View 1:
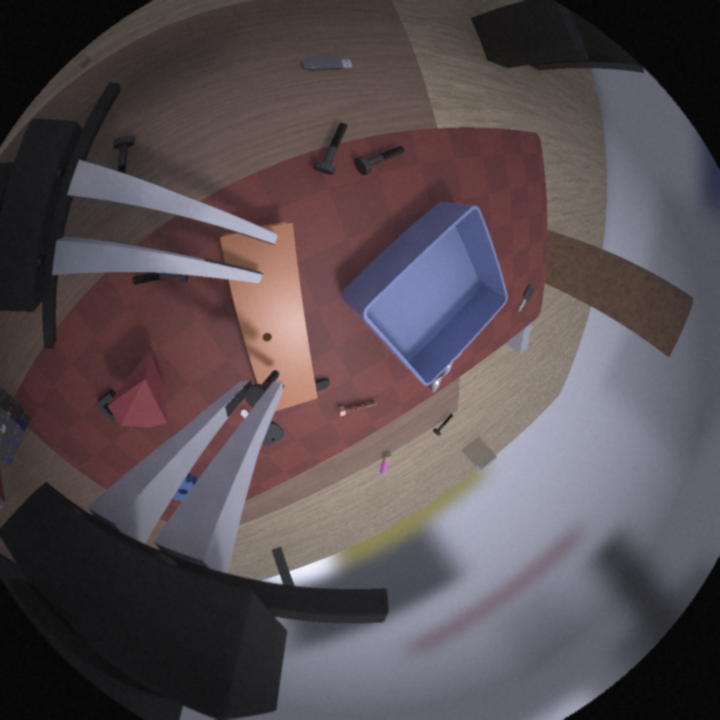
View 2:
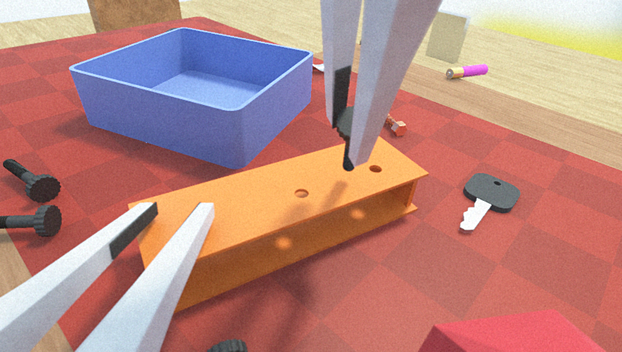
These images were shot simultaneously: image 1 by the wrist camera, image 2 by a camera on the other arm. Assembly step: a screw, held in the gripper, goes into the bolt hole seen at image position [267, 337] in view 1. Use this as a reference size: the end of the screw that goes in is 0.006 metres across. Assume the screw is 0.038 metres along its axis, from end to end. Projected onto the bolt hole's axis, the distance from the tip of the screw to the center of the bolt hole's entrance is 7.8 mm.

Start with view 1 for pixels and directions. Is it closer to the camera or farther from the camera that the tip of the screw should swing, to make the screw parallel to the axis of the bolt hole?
Closer

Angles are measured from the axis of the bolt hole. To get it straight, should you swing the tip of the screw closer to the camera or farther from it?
closer

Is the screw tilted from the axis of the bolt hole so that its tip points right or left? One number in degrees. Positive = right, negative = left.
22

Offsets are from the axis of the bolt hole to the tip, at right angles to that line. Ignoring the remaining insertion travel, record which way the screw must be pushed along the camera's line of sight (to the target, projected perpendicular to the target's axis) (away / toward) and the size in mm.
Toward, 24.1 mm

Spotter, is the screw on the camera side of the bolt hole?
No
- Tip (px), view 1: (275, 373)
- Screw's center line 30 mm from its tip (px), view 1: (261, 392)
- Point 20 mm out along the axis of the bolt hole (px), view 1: (271, 352)
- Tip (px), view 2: (348, 166)
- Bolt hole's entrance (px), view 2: (301, 193)
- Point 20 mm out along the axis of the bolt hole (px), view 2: (303, 156)
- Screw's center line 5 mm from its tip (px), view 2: (349, 161)
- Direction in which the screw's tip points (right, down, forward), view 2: [0.02, 0.41, 0.91]
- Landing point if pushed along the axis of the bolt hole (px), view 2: (346, 179)
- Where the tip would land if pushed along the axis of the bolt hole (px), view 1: (273, 367)

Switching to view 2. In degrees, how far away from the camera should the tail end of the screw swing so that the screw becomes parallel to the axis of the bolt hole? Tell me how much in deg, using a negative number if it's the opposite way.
29
